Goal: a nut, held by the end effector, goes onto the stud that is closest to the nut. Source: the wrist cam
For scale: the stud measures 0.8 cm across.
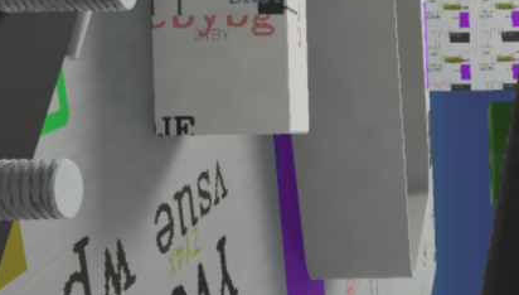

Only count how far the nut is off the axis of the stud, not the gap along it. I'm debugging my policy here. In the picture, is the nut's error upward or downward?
Upward

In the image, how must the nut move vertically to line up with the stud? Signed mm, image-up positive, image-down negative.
-3.2 mm

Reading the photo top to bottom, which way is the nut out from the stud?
Toward the top

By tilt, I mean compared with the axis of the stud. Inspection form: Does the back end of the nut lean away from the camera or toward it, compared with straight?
The back end leans 2° away from the camera.

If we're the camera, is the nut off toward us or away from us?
toward us
